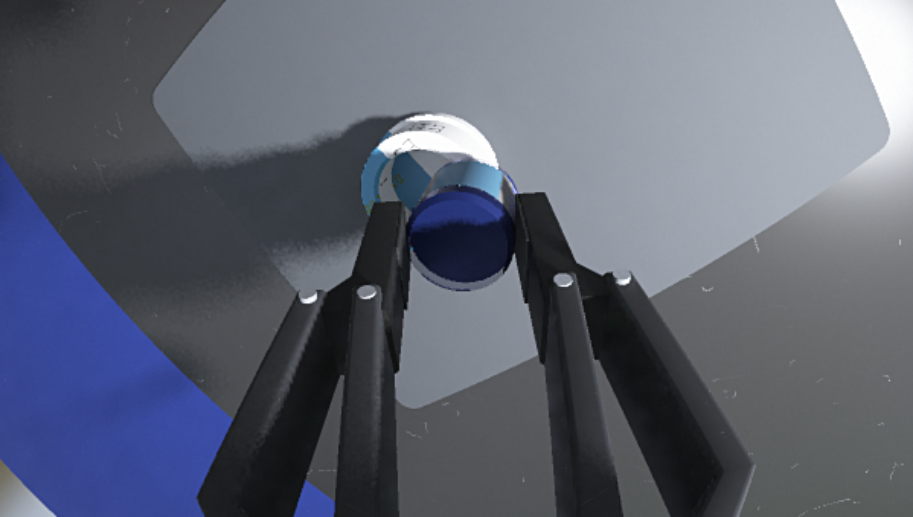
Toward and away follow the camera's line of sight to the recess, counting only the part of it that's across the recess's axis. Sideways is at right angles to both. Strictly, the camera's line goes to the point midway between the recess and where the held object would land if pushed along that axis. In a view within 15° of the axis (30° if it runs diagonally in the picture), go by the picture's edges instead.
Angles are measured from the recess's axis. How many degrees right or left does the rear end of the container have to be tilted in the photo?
2.3° left.
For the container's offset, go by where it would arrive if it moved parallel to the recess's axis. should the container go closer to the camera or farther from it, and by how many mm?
farther from the camera, 12.0 mm
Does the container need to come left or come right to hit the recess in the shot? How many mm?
Left, 18.5 mm
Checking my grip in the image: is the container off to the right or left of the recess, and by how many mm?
Right, 18.5 mm
